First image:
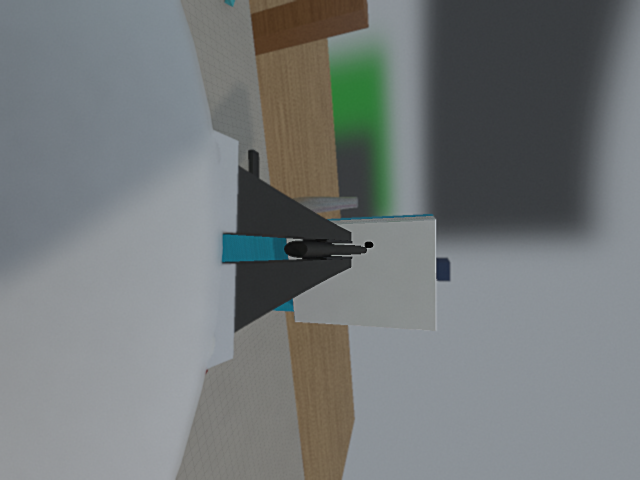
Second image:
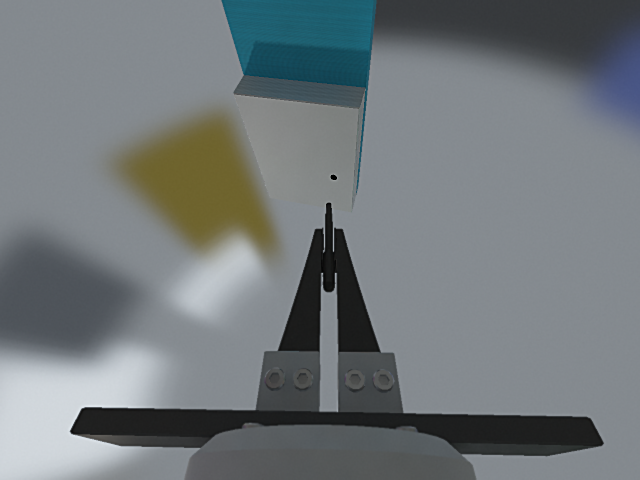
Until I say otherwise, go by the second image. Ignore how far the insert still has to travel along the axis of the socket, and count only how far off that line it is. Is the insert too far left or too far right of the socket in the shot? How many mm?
Right, 1.6 mm
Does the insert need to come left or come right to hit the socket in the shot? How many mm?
Left, 1.6 mm
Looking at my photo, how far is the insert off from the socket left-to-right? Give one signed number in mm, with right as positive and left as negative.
+1.6 mm
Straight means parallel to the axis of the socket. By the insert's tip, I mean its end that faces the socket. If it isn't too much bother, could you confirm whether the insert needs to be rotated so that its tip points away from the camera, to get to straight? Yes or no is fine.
No
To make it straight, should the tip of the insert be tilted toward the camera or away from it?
The tip should be tilted 17° toward the camera.
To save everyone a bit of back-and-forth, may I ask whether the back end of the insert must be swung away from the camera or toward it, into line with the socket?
Away
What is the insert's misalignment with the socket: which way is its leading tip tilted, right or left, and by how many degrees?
Left, 10 degrees
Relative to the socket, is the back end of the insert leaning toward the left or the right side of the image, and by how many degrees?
Toward the right side, 10 degrees
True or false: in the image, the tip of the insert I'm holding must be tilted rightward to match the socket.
True
